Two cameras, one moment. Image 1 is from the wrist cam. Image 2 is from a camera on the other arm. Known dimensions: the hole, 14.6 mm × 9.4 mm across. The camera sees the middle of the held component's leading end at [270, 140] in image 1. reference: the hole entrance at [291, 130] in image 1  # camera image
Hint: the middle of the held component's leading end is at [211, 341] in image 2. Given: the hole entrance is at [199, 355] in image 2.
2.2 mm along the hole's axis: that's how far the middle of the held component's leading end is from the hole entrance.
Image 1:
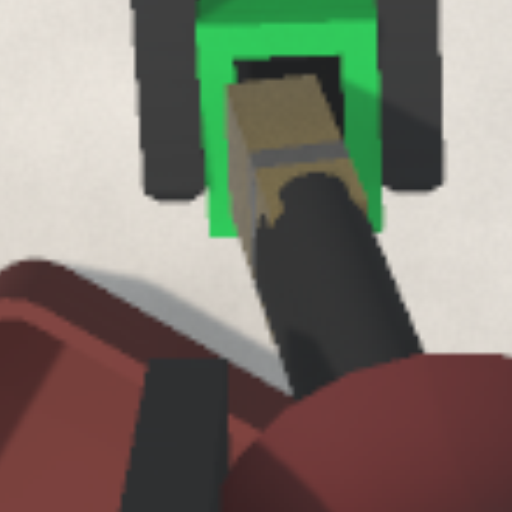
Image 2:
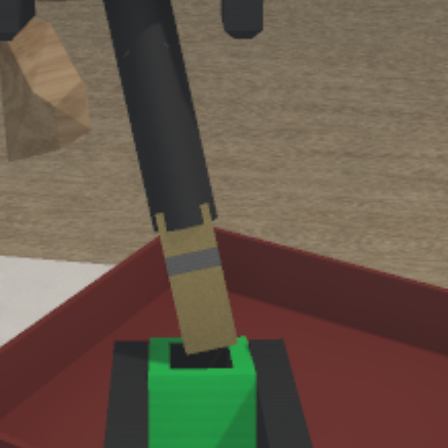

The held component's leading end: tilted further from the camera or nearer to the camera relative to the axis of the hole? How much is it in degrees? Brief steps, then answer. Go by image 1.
Leading end at [270, 140]
50 mm back along its center line: [393, 469]
If it were straight, that would be at [254, 432]
The difference has a component of 39.8 px further from the camera
At about 11.38 px/mm, that's 39.8 / 11.38 = 3.5 mm
Its back end leans asin(3.5 / 50) = 4° that way, so its leading end points nearer to the camera
Answer: 4° nearer
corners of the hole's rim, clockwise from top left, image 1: [236, 60], [339, 56], [345, 199], [244, 203]
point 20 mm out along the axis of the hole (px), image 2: [199, 233]
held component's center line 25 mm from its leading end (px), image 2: [178, 191]
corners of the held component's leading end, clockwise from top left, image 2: [187, 339], [233, 329], [237, 344], [187, 354]
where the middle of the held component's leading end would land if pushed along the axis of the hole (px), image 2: [211, 355]
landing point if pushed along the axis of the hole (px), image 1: [271, 130]
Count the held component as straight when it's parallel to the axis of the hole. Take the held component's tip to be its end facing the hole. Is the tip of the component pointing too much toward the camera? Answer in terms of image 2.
Yes
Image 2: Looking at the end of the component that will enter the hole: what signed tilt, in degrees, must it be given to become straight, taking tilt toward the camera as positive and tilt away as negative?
-5°
